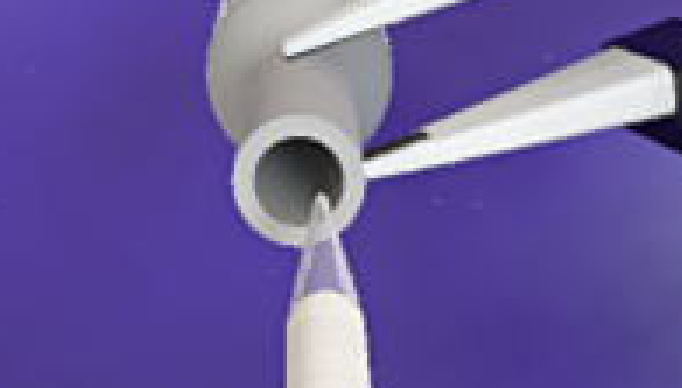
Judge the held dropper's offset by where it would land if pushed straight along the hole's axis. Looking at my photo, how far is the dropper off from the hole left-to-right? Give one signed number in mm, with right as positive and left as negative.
+3.4 mm

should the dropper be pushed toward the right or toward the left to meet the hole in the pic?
toward the left
